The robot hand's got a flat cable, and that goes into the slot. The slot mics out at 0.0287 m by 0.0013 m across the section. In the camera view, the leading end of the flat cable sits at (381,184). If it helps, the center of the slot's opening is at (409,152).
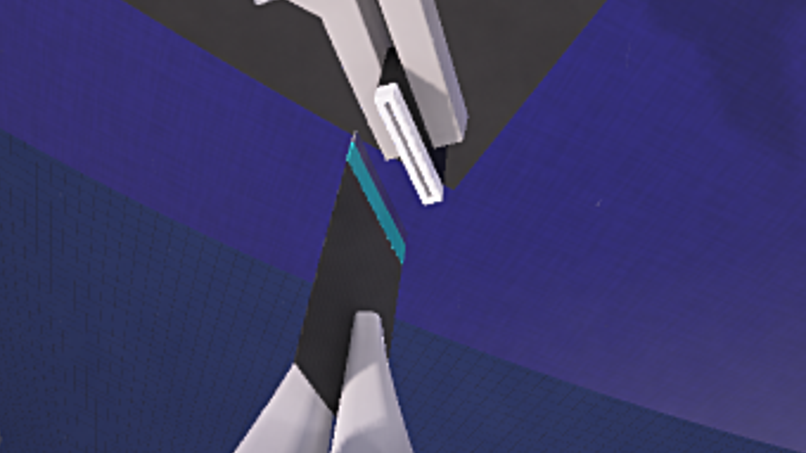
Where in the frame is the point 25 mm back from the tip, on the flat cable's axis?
(364,268)
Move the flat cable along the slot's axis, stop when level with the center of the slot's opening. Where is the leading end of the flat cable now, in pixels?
(393,125)
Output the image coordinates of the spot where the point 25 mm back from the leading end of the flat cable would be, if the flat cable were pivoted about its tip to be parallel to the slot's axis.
(366,270)
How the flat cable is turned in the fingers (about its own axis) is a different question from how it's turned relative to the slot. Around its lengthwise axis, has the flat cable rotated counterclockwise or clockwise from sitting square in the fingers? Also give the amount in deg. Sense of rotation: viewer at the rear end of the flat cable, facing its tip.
15.5 deg counterclockwise
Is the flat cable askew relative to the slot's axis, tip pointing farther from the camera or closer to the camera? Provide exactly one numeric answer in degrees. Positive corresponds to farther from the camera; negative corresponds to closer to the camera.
0.9
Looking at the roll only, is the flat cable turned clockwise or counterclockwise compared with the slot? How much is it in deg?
0.2 deg clockwise
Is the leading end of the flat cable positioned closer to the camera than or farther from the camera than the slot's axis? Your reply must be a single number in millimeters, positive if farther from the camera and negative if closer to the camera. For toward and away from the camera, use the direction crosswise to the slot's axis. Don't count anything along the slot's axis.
-7.0
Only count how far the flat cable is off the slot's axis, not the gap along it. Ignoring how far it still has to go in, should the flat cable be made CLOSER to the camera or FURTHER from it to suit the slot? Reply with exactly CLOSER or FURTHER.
FURTHER
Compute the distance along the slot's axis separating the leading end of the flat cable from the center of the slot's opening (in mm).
21.6
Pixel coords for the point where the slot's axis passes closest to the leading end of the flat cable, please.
(399,213)
